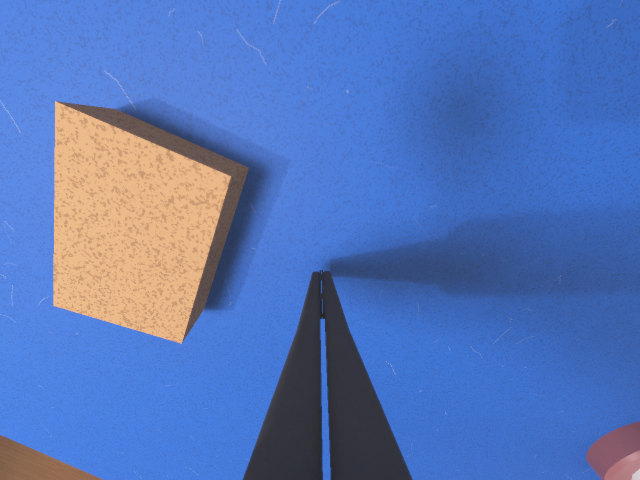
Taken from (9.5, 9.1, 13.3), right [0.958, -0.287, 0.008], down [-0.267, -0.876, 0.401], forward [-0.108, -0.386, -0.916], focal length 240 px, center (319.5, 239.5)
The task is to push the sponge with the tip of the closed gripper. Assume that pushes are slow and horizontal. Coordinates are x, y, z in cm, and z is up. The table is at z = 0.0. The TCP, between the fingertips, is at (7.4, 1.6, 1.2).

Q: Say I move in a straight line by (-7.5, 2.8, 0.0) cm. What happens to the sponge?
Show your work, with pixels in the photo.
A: The push goes from (321, 279) to (183, 272).
In the photo, it goes mostly left.
The center of mass is at (151, 236).
The push's line passes below the center of mass.
Pushing left, below the center of mass, turns it clockwise.
Answer: It slides, and turns clockwise by about 15° (seen from above).

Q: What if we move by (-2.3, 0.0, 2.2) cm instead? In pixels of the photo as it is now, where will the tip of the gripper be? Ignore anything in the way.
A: (279, 313)
